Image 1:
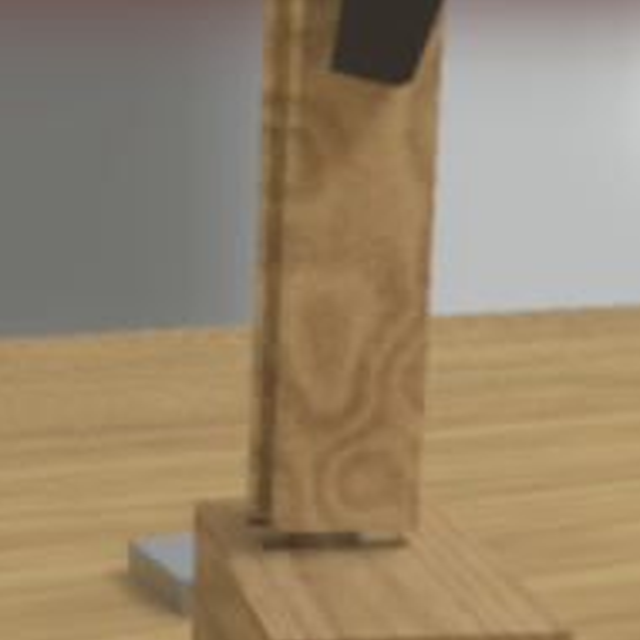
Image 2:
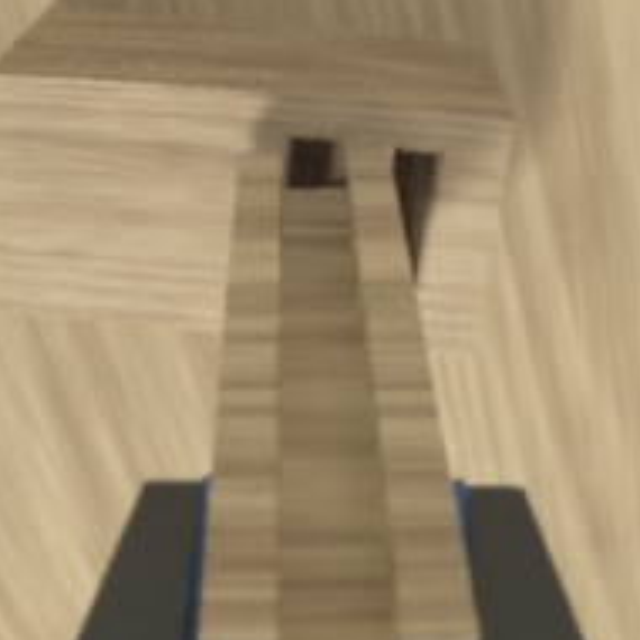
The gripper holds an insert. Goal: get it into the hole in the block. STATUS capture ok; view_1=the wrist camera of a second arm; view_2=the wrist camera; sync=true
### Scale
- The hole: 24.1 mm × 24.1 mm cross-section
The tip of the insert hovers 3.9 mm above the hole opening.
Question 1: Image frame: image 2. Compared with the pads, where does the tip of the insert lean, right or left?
Left

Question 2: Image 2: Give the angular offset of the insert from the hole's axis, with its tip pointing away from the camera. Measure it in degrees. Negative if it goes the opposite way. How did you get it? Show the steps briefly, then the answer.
Tip at (313, 218)
50 mm back along its center line: (321, 394)
If it were straight, that would be at (303, 385)
The difference has a component of 9.1 px away from the camera
At about 6.66 px/mm, that's 9.1 / 6.66 = 1.4 mm
Its tail end leans asin(1.4 / 50) = 2° that way, so its tip points towards the camera
=> -2

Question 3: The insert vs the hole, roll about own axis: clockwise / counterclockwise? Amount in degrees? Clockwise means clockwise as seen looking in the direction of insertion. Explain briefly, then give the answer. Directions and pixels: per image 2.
Across its tip, its midline runs from (241, 219) to (385, 218)
Matched to the hole, that would run from (241, 213) to (384, 224)
So it's rolled about 5° counterclockwise
=> Counterclockwise, 5°

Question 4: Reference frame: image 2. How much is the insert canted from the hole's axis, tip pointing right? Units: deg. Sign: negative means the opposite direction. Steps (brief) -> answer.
Tip at (313, 218)
50 mm back along its center line: (321, 394)
If it were straight, that would be at (303, 385)
The difference has a component of 18.4 px right
At about 7.97 px/mm, that's 18.4 / 7.97 = 2.3 mm
Its tail end leans asin(2.3 / 50) = 3° that way, so its tip points left
=> -3
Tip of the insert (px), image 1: (330, 517)
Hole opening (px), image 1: (322, 529)
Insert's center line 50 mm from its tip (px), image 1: (343, 223)
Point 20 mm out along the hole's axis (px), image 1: (326, 417)
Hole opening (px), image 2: (355, 213)
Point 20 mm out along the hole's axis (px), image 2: (356, 268)
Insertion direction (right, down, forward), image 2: [0.01, -0.56, 0.83]
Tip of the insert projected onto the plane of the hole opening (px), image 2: (314, 208)
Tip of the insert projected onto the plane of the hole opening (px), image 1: (329, 539)

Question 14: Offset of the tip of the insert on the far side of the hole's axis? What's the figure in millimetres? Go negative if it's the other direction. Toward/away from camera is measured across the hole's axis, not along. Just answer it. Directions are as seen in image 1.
-6.9

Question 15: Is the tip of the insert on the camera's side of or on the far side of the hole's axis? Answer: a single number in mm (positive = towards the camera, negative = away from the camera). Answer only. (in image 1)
6.9
